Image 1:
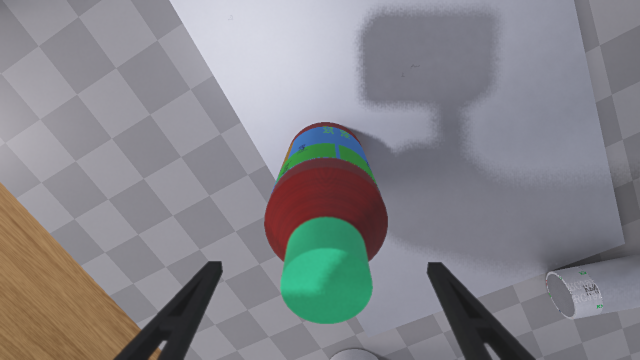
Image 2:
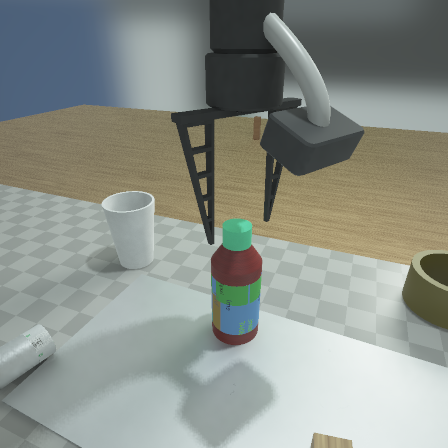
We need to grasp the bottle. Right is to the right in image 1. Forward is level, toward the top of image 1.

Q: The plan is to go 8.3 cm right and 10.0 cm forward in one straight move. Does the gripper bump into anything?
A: No
